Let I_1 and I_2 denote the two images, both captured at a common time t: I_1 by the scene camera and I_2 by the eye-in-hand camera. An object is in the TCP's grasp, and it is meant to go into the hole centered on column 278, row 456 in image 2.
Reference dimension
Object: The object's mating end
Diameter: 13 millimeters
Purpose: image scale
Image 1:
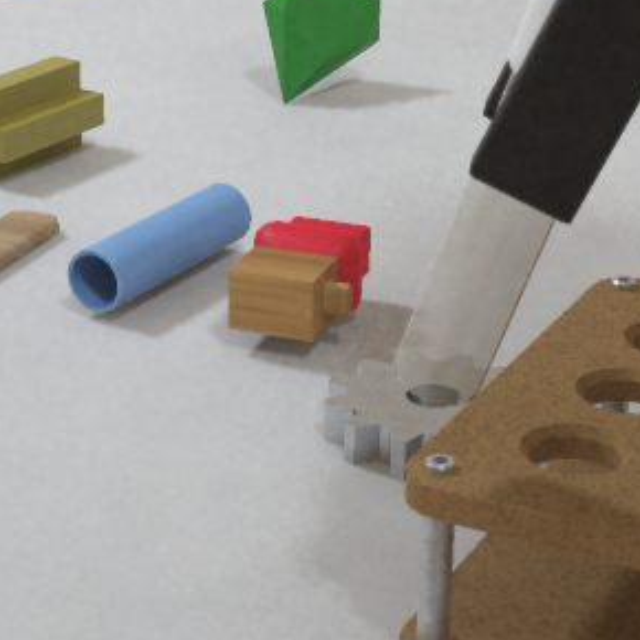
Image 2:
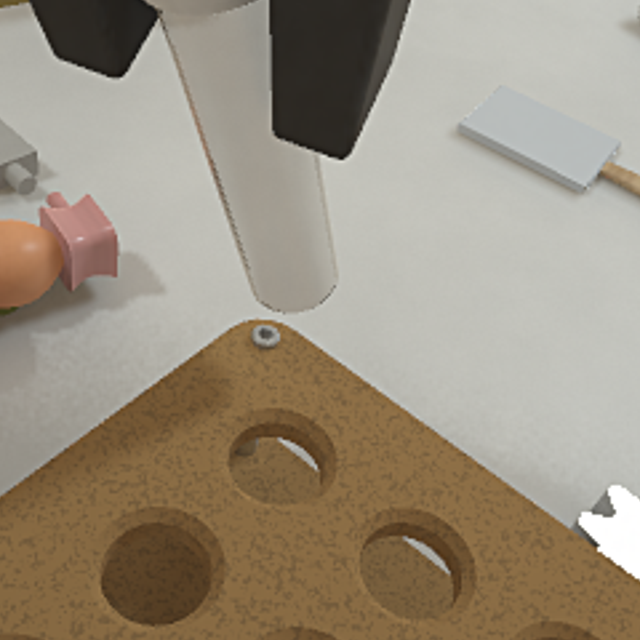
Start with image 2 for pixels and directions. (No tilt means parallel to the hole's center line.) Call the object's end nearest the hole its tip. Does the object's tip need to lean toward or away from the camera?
It needs to lean toward the camera.
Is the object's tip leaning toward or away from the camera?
It's leaning away from the camera.
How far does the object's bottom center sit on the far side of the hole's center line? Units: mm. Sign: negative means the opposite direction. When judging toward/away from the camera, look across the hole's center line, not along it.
21.8
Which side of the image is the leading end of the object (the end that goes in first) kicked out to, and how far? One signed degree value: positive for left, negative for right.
-15°
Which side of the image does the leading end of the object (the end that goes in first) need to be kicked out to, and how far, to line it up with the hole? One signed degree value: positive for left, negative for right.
15°
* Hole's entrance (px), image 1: (575, 448)
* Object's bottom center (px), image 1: (435, 378)
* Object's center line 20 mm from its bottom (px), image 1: (481, 270)
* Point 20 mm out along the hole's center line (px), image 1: (584, 324)
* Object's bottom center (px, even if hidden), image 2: (294, 278)
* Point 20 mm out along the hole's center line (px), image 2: (302, 363)
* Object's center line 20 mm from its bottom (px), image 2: (272, 189)
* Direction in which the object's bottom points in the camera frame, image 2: [0.14, 0.49, 0.86]
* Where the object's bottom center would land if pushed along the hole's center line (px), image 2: (280, 339)
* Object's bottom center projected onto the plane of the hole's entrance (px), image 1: (431, 460)
